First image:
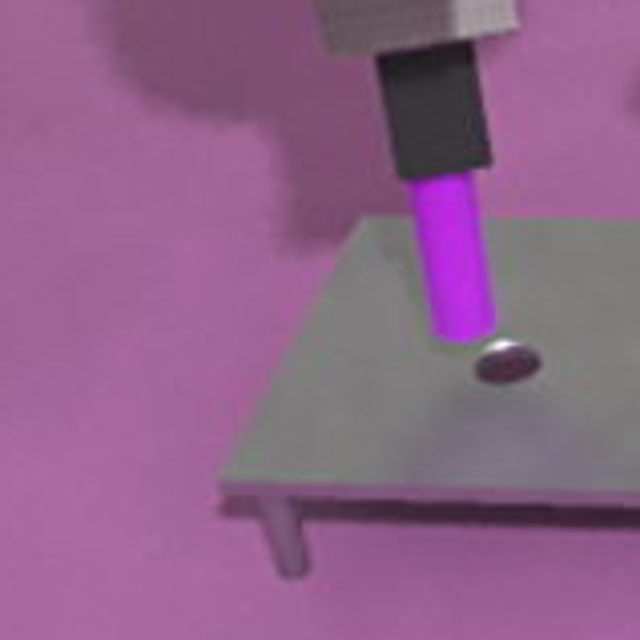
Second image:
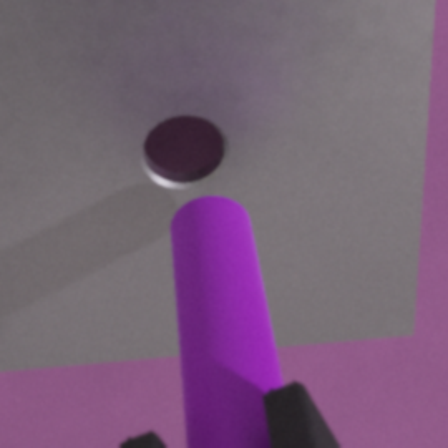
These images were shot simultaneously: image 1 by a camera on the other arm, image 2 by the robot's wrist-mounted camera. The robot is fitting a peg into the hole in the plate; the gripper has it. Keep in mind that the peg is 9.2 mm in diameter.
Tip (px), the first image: (465, 323)
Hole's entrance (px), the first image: (507, 362)
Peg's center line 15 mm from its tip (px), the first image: (450, 236)
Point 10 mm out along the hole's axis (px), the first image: (497, 307)
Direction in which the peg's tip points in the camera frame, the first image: [0.04, 0.84, 0.54]
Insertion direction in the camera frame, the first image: [0.05, 0.84, 0.54]
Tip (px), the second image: (210, 227)
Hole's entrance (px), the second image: (184, 152)
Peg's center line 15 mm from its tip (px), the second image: (224, 327)
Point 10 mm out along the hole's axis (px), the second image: (190, 206)
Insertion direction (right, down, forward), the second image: [-0.01, -0.48, 0.88]
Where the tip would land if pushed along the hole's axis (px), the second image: (204, 181)
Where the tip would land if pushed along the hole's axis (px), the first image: (473, 370)

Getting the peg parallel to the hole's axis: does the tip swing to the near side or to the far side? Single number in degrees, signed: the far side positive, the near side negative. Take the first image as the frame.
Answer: 0

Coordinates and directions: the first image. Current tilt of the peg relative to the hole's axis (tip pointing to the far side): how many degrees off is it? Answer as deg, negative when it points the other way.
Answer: 0

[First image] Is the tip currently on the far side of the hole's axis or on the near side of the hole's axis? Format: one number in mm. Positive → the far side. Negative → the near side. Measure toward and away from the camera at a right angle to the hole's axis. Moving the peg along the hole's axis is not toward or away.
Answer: 0

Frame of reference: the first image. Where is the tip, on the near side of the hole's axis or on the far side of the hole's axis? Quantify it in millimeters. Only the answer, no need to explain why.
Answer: 0 mm

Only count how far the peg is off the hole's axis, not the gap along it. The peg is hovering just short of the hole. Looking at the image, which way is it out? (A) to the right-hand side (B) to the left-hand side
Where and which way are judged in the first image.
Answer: B

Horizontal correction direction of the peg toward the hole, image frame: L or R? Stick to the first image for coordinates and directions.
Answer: R
